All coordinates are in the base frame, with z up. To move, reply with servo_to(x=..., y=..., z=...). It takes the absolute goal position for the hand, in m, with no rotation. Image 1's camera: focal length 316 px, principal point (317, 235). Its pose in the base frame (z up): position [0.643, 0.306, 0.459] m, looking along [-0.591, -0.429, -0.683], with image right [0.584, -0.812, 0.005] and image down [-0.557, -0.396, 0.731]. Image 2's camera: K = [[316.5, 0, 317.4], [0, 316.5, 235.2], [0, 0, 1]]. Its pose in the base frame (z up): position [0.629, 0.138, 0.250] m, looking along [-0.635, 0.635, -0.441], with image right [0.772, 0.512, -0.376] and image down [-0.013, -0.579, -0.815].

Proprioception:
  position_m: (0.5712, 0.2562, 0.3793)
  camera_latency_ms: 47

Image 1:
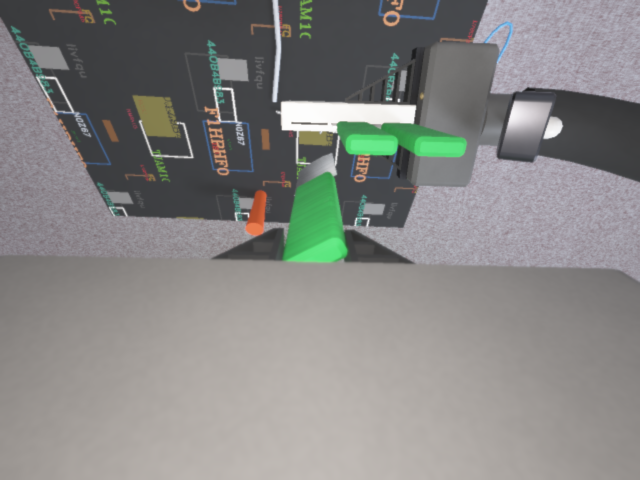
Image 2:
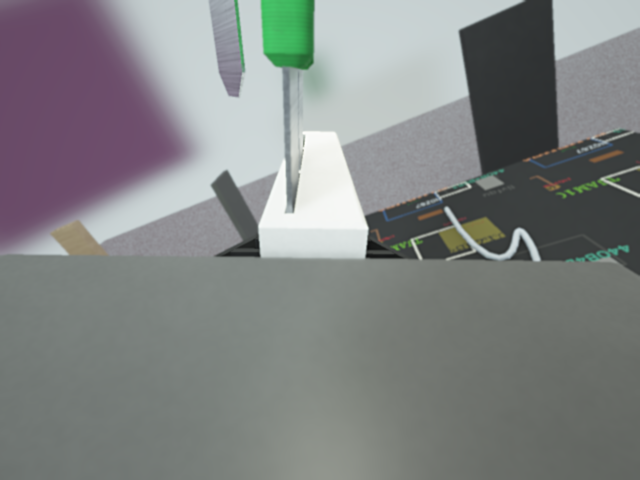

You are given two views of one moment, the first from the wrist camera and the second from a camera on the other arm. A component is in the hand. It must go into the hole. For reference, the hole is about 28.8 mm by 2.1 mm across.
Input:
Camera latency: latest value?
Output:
47 ms
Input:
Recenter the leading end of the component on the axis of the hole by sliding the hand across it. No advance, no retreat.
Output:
servo_to(x=0.5873, y=0.2741, z=0.3692)
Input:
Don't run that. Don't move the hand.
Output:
servo_to(x=0.5712, y=0.2562, z=0.3793)
